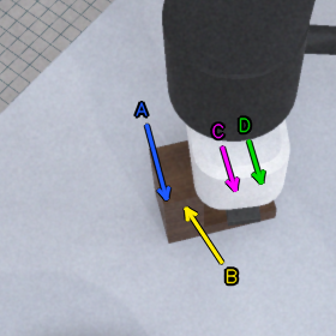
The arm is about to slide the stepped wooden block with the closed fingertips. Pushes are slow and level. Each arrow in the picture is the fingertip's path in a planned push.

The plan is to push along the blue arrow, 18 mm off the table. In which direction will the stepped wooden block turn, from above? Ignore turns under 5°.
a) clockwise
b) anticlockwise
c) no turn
b
